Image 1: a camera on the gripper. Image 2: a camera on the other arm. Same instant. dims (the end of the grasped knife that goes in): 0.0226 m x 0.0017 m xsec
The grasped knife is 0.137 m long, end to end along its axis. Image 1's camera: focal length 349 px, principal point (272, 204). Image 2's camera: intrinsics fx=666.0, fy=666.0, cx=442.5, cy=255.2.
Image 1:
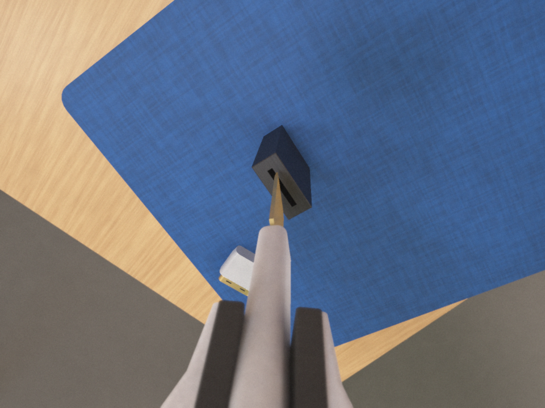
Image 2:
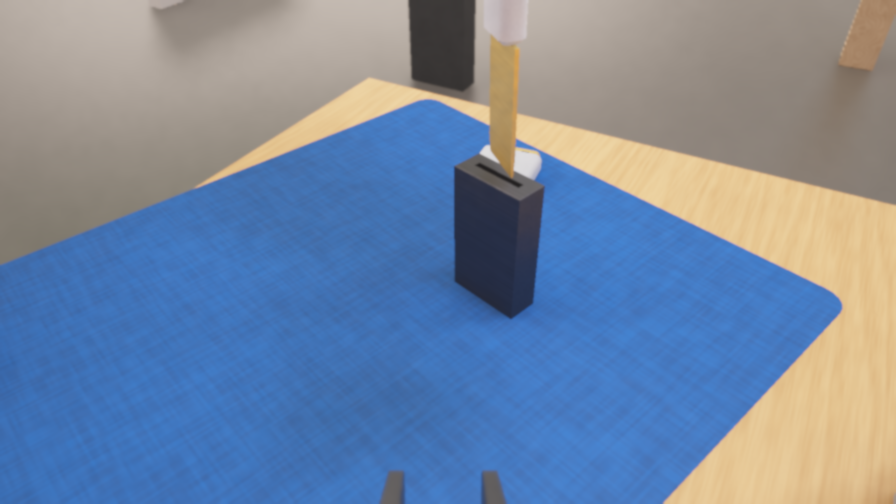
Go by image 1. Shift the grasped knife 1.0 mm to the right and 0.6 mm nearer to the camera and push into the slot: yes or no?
No. Turn the grasped knife 25° anticlockwise, as seen from its back end. Then make that move, and push it straight in.
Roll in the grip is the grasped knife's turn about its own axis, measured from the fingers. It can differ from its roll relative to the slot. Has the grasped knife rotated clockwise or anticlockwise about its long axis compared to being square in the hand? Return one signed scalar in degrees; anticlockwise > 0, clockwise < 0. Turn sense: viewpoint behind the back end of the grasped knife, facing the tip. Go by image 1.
+12
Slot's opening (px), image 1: (282, 187)
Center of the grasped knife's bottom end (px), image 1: (279, 192)
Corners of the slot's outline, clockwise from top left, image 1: (267, 170), (272, 167), (296, 204), (291, 207)
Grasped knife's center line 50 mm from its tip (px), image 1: (275, 243)
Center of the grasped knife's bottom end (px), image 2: (501, 163)
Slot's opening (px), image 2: (498, 174)
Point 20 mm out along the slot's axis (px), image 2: (500, 129)
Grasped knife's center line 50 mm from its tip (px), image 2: (504, 40)
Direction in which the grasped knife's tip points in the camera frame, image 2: [0.03, 0.77, 0.63]
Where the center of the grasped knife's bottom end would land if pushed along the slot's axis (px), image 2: (500, 173)
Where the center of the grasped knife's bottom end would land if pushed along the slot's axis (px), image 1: (280, 188)
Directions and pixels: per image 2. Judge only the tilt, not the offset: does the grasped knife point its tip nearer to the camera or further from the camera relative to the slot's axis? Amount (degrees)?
Further, 1°
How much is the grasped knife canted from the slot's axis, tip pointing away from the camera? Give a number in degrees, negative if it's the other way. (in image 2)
+1
